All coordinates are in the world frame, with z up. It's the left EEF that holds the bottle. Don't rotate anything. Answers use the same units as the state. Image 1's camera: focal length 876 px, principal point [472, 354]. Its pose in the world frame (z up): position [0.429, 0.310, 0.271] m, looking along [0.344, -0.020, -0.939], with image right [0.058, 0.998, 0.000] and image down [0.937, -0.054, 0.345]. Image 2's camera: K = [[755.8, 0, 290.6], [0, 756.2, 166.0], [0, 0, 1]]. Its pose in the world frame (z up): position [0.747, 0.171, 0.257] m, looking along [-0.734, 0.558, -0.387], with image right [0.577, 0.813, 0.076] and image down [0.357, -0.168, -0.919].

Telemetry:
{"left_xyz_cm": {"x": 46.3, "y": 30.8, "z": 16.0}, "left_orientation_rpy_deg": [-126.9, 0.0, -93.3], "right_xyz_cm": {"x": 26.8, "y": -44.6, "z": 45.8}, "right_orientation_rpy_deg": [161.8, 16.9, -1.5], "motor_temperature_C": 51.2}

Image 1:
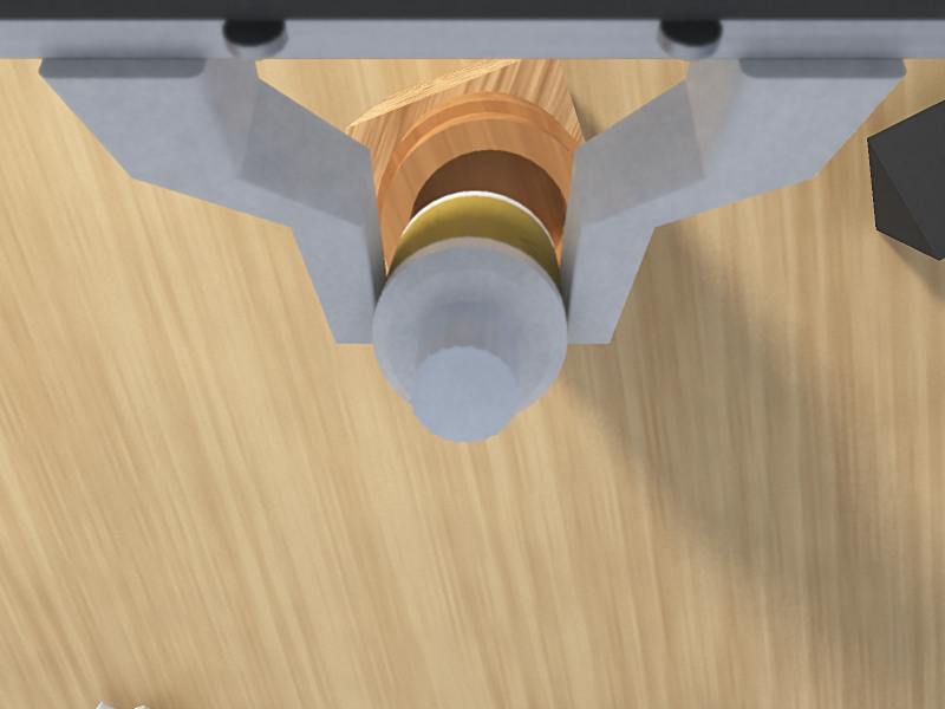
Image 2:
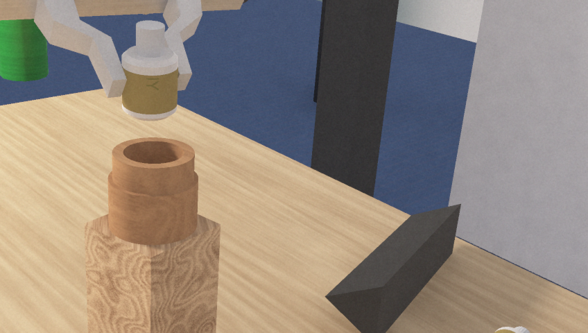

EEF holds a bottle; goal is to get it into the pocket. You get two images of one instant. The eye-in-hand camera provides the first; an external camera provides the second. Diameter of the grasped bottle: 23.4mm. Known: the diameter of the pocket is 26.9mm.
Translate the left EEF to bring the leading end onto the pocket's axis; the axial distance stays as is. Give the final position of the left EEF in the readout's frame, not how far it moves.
{"x": 46.2, "y": 31.0, "z": 16.0}
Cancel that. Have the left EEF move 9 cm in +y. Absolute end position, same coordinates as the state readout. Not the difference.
{"x": 46.3, "y": 39.8, "z": 16.0}
